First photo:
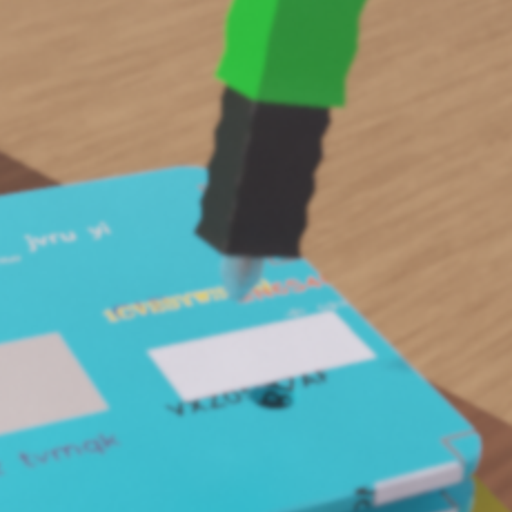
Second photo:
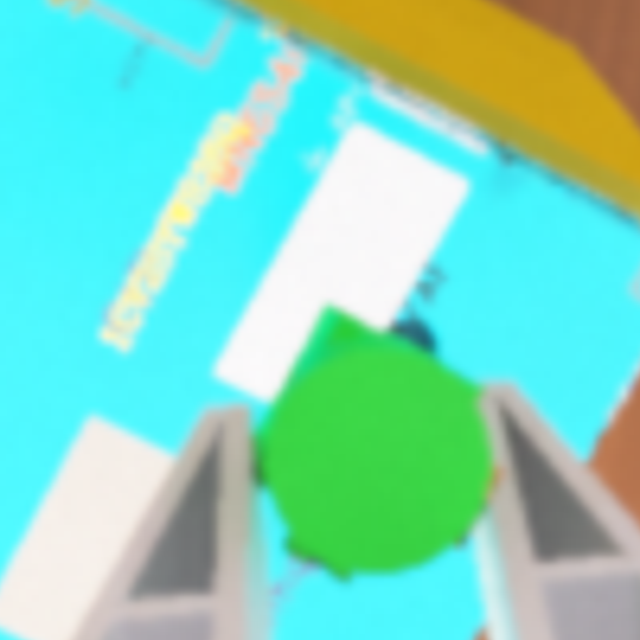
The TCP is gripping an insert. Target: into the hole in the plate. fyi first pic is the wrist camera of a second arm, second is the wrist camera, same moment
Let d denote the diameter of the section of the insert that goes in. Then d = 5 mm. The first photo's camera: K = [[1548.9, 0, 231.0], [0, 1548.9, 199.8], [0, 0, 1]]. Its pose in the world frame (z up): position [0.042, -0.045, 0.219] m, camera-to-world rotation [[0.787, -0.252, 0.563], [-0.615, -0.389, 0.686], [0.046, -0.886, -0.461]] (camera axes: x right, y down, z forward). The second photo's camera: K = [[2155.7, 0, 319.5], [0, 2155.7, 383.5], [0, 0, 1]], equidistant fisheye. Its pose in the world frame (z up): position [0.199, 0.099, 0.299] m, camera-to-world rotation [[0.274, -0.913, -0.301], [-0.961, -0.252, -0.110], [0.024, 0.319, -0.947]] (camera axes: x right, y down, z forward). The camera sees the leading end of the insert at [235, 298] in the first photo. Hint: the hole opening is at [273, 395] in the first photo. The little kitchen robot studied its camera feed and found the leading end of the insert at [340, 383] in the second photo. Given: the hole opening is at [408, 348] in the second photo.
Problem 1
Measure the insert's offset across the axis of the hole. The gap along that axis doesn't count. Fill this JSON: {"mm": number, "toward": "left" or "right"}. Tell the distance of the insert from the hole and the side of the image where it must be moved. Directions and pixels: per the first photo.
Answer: {"mm": 5.3, "toward": "right"}
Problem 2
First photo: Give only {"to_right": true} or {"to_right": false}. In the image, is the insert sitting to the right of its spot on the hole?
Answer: {"to_right": false}
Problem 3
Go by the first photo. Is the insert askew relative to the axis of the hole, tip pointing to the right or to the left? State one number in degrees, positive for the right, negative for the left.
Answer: -8
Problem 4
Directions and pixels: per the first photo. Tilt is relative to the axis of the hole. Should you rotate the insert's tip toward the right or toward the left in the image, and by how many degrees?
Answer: Toward the right, 8°
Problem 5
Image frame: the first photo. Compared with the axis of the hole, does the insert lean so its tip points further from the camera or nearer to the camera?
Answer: nearer
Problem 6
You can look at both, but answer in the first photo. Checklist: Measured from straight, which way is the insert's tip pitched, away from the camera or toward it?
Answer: The tip is pitched 13° toward the camera.
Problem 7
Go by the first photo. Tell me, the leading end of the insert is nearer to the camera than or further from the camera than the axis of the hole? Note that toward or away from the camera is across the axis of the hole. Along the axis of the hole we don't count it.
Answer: further
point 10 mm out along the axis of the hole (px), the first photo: [278, 324]
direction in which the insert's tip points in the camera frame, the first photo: [-0.20, 0.95, 0.25]
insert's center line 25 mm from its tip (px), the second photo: [349, 402]
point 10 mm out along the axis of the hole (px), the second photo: [415, 383]
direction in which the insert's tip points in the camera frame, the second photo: [-0.02, -0.06, 1.00]
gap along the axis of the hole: 10.9 mm
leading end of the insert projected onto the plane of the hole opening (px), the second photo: [336, 344]
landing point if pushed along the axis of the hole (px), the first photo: [231, 374]
